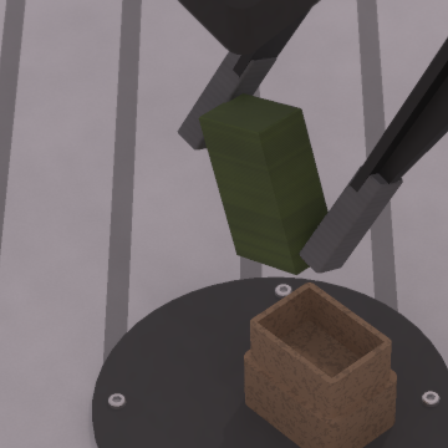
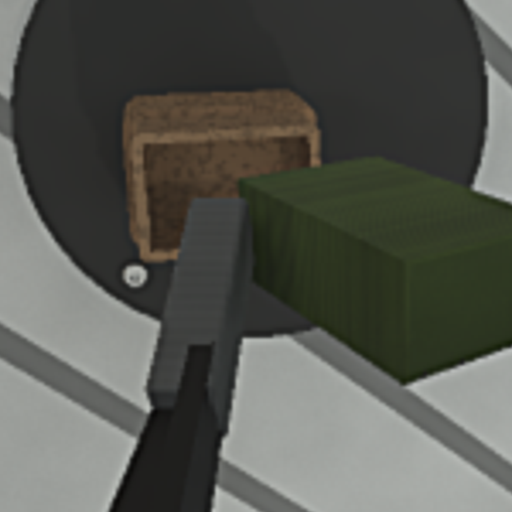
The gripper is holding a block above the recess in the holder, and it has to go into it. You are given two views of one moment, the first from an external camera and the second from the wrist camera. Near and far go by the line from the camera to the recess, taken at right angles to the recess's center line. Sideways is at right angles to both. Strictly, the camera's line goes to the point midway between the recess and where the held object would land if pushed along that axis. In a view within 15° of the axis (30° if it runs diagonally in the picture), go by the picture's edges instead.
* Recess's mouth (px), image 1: [320, 331]
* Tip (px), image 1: [287, 253]
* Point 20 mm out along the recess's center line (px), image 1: [320, 282]
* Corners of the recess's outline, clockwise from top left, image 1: [256, 322], [309, 287], [384, 341], [331, 378]
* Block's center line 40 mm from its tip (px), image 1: [254, 129]
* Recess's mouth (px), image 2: [230, 192]
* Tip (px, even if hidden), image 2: [310, 212]
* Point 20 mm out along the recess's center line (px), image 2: [241, 222]
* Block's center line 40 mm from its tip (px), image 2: [461, 286]
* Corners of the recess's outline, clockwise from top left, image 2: [142, 144], [309, 135], [312, 237], [150, 251]
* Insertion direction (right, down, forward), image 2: [-0.29, -0.24, 0.93]
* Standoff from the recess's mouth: 25.8 mm
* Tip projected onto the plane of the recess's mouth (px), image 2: [287, 175]
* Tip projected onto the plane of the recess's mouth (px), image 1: [287, 317]
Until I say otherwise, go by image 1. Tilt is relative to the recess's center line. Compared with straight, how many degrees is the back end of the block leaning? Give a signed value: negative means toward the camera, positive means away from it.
+15°
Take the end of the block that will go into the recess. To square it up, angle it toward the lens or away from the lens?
Away from the lens
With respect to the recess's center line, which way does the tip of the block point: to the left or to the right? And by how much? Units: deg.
Right, 13°
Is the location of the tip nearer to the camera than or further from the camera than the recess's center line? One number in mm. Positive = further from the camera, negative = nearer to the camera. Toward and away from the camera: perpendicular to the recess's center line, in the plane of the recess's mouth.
6.1
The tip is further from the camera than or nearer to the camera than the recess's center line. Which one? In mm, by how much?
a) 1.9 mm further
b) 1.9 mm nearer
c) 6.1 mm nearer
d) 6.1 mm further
d
